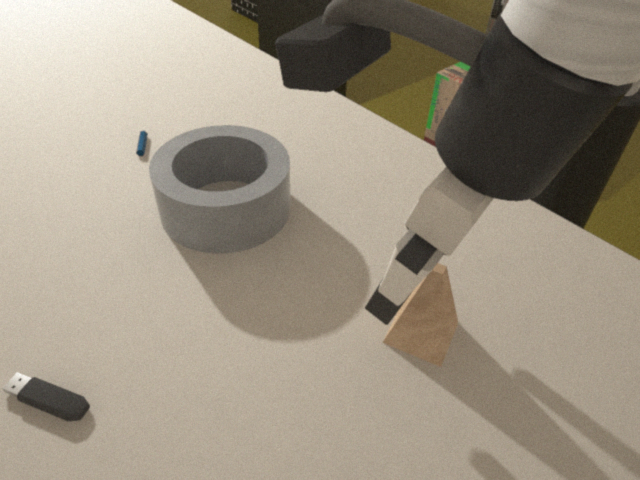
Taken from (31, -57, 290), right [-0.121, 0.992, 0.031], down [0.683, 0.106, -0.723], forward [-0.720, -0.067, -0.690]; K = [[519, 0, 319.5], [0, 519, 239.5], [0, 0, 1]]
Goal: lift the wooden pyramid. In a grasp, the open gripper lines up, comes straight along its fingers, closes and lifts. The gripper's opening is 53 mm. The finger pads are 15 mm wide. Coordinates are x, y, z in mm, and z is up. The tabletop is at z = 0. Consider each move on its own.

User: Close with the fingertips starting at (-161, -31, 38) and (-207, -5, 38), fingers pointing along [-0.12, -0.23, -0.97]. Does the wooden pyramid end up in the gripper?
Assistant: Yes

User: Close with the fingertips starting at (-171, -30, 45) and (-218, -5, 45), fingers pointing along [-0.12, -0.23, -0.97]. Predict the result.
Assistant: It's held firmly, and lifts cleanly.

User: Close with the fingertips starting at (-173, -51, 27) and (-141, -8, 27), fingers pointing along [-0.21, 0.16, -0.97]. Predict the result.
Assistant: The fingers miss it, and close on air.

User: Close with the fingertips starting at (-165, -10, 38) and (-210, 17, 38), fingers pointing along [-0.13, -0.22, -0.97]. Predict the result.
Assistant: It's held firmly, and lifts cleanly.

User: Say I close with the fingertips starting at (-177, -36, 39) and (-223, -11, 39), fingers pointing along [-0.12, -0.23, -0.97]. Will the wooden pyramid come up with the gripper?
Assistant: No.
